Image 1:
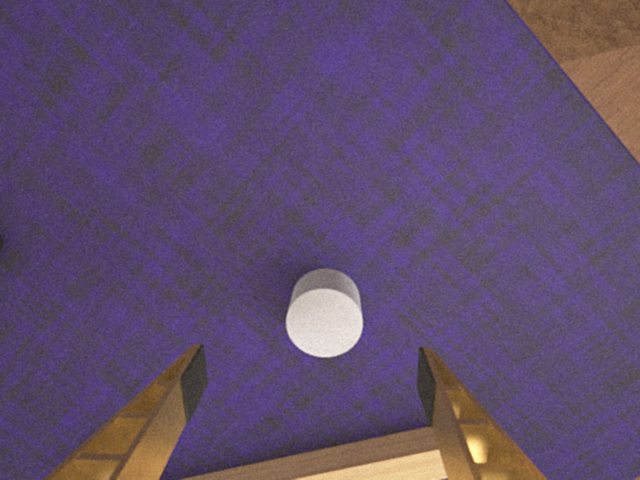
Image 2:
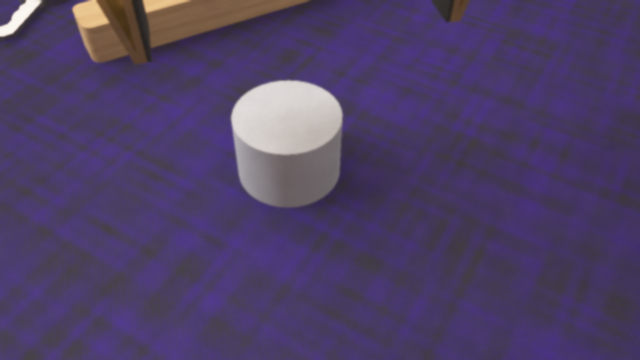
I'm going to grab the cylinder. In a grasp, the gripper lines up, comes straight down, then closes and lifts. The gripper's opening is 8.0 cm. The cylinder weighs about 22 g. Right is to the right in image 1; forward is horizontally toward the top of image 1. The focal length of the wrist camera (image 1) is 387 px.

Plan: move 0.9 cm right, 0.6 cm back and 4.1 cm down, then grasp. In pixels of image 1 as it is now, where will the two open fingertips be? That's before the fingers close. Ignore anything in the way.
[252, 324] and [418, 325]

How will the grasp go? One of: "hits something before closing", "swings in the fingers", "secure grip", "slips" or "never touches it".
secure grip
